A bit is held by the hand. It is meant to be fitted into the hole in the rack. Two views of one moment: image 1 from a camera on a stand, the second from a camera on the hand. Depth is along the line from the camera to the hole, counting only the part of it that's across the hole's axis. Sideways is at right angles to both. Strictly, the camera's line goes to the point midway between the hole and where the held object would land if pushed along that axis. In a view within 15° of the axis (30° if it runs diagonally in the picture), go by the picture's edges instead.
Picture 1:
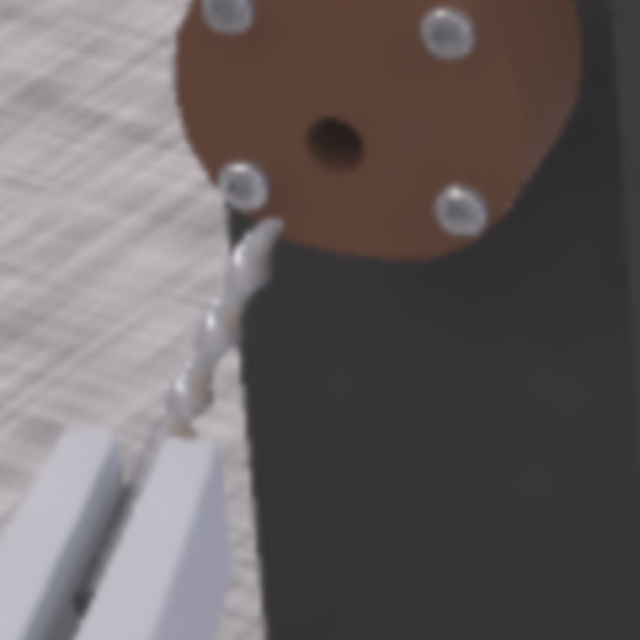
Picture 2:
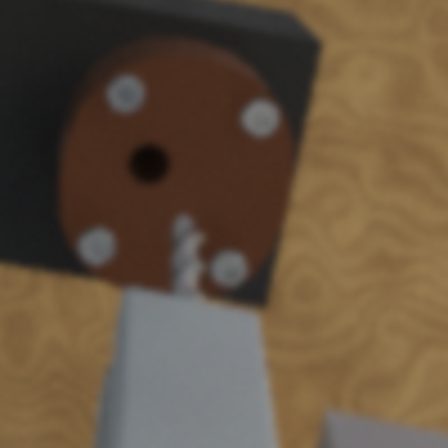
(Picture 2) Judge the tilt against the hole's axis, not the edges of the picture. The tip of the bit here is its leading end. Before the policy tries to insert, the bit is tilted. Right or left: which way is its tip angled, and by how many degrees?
Right, 4.8 degrees

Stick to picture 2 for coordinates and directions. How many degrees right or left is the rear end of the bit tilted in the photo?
4.8° left.

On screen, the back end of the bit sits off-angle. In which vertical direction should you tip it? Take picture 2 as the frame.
Up

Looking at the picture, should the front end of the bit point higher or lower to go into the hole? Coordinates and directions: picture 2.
lower

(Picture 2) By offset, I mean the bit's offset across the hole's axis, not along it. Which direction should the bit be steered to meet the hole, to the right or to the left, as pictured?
It should be steered to the left.

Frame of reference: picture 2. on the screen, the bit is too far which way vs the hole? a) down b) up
a
